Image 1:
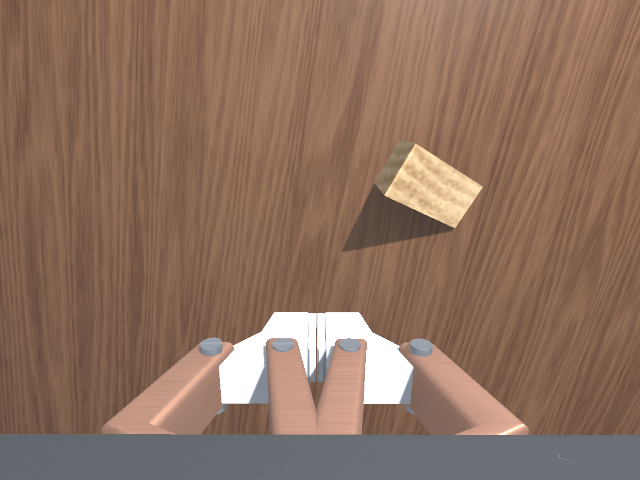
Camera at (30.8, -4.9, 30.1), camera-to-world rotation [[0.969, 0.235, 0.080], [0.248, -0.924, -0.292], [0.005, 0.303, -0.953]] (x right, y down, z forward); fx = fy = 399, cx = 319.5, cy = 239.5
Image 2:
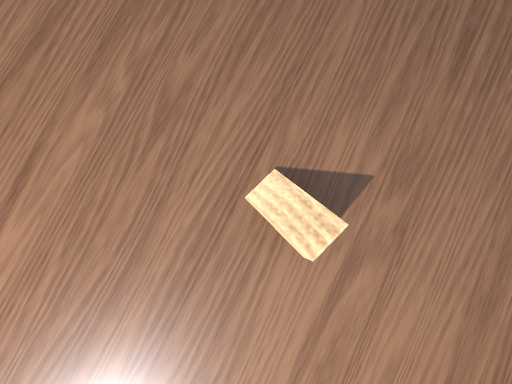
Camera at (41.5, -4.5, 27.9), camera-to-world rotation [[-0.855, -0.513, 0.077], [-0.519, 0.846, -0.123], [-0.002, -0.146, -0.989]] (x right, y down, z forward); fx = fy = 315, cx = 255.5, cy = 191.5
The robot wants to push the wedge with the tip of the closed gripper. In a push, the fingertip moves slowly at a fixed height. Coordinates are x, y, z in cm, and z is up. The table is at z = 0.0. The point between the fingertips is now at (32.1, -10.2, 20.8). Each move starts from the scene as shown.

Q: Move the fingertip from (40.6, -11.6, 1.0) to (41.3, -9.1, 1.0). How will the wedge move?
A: It slides, and turns counterclockwise by about 20° (seen from above).

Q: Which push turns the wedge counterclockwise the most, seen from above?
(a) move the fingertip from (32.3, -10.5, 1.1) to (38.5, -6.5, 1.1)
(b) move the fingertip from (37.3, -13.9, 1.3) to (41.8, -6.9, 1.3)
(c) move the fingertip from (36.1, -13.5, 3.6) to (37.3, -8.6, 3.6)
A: (b)

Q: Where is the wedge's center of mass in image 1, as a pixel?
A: (421, 181)

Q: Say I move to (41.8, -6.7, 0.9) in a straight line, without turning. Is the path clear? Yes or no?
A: No

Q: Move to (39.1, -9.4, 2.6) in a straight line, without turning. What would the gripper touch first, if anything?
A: The wedge

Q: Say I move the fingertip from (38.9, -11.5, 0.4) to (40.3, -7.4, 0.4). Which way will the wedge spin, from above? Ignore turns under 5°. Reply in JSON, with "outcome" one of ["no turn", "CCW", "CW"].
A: {"outcome": "CCW"}

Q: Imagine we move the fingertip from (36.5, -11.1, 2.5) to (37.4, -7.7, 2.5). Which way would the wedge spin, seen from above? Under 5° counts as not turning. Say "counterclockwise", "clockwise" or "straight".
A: clockwise
